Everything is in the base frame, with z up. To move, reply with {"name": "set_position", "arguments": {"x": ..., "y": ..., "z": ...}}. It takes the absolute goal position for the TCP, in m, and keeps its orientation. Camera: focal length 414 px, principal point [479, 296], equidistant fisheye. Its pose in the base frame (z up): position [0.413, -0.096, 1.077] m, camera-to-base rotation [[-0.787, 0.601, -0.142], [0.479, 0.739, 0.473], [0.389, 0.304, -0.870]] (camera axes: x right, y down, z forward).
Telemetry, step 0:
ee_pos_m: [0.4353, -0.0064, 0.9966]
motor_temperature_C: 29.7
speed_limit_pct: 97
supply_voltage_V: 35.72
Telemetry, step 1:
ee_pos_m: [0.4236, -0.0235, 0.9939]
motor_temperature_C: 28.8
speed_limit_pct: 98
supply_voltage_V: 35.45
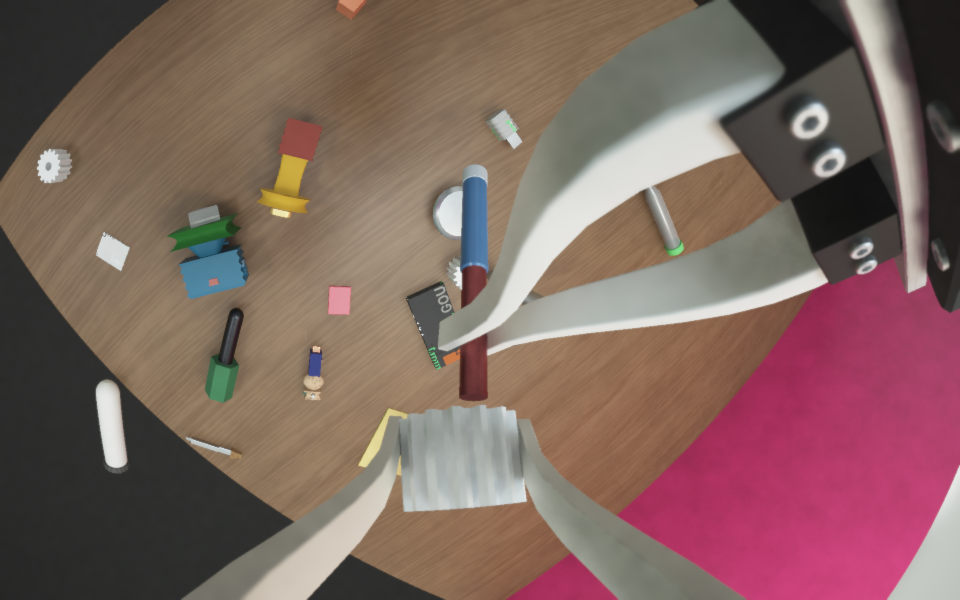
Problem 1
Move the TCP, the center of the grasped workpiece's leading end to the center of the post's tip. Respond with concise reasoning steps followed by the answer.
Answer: Now at [0.4236, -0.0235, 0.9939]
Move by [-0.0067, -0.0006, -0.0024]
x: 0.4236 - 0.0067 = 0.4169
y: -0.0235 - 0.0006 = -0.0241
z: 0.9939 - 0.0024 = 0.9915
=> {"name": "set_position", "arguments": {"x": 0.4169, "y": -0.0241, "z": 0.9915}}
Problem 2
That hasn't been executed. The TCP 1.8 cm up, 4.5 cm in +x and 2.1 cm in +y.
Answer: {"name": "set_position", "arguments": {"x": 0.4686, "y": -0.0025, "z": 1.0119}}
